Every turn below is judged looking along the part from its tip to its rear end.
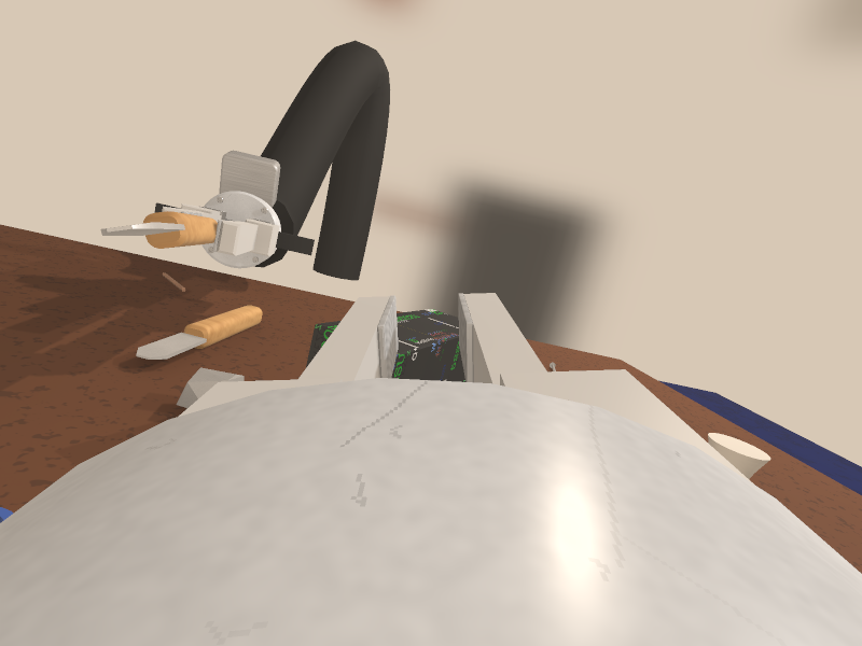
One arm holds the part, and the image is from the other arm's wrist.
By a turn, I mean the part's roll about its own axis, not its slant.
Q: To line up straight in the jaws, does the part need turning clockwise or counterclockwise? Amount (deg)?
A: clockwise, 22.1 degrees

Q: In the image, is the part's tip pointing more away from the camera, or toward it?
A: toward

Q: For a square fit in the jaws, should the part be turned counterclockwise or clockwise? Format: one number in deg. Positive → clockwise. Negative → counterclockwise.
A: 22.1
